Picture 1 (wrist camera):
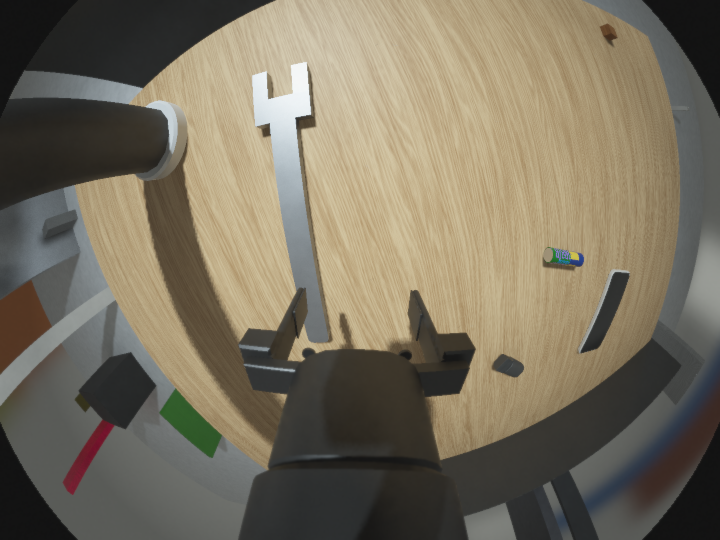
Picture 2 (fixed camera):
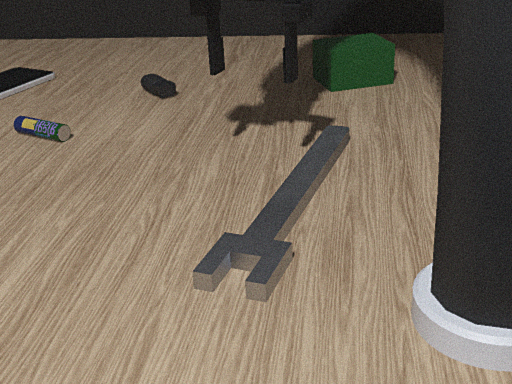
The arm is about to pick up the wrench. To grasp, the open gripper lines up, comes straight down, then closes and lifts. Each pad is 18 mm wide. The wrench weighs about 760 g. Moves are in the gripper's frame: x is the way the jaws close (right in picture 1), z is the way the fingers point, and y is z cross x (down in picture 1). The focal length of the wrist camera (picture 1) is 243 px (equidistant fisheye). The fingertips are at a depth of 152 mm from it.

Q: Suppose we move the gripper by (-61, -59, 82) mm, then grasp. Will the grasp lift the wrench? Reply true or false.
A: true

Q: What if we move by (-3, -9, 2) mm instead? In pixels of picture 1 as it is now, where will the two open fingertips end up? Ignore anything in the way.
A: (301, 286) and (404, 288)

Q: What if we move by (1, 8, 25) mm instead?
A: (315, 293) and (402, 294)

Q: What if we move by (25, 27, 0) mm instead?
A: (346, 335) and (438, 334)

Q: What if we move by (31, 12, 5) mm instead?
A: (355, 313) and (448, 313)

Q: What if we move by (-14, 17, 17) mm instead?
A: (294, 309) and (383, 311)

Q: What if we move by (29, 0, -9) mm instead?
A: (351, 308) and (455, 308)

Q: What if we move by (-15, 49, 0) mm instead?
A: (293, 356) and (380, 359)

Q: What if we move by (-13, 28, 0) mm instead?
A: (292, 334) and (386, 337)
